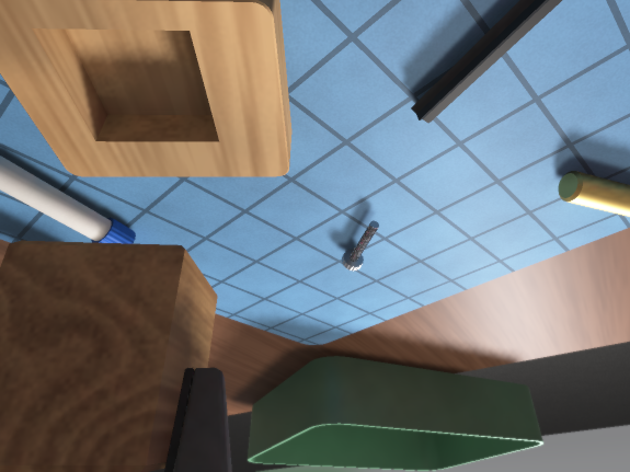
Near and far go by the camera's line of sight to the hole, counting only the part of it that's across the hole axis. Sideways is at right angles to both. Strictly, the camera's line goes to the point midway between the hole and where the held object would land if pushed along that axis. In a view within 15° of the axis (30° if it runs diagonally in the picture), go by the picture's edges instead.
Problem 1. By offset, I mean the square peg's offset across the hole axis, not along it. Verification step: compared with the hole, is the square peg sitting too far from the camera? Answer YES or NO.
YES

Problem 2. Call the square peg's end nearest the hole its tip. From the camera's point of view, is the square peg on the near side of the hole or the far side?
The far side.

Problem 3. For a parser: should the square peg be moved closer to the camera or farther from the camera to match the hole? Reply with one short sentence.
It should be moved closer to the camera.

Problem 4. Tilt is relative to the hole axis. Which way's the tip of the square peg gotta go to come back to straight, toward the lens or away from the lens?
Away

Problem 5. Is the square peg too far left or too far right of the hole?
right

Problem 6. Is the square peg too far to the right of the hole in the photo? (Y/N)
Y

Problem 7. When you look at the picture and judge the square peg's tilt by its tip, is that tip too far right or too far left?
The tip is too far left.

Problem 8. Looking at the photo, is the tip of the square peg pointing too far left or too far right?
It's pointing too far left.

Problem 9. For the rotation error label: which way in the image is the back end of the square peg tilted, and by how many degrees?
Right, 3.8°
